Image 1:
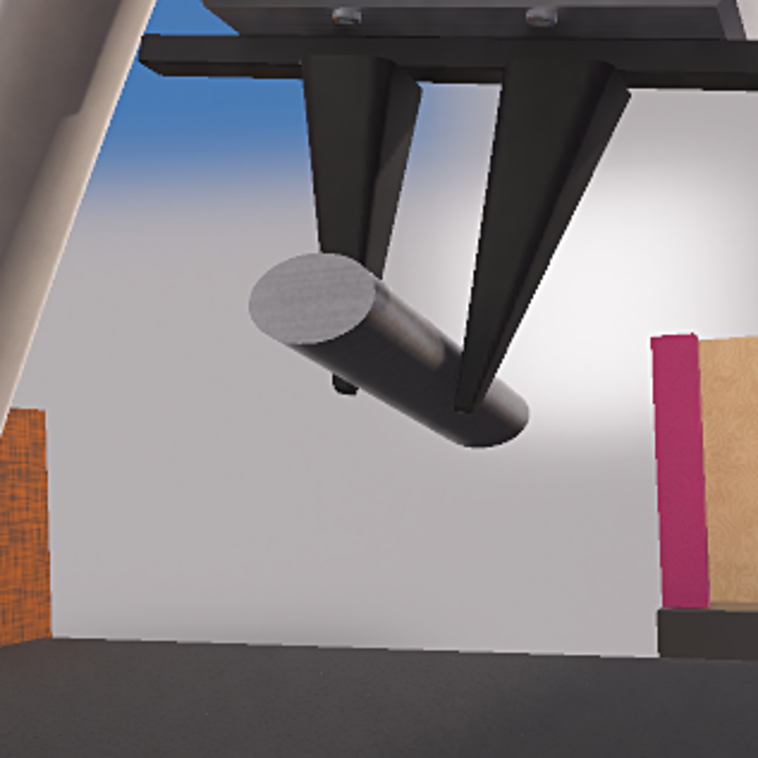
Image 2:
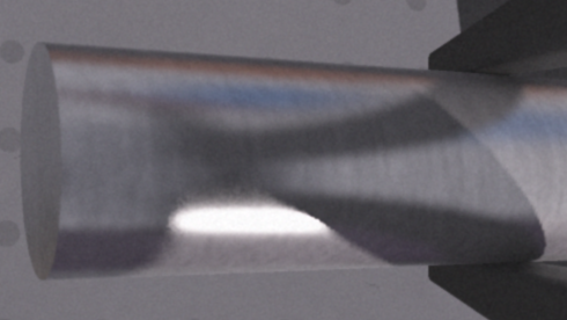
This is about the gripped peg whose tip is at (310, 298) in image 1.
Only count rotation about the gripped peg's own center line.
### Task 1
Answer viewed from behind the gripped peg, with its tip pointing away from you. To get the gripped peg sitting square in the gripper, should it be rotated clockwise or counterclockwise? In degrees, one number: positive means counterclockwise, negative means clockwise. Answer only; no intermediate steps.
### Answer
12
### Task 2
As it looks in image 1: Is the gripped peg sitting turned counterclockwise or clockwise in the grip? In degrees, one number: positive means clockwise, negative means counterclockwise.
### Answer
-12
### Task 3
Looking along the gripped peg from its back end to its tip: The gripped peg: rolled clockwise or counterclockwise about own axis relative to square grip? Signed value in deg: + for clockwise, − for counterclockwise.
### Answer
12
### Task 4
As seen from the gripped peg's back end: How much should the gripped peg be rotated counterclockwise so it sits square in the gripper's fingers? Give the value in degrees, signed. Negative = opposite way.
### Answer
12
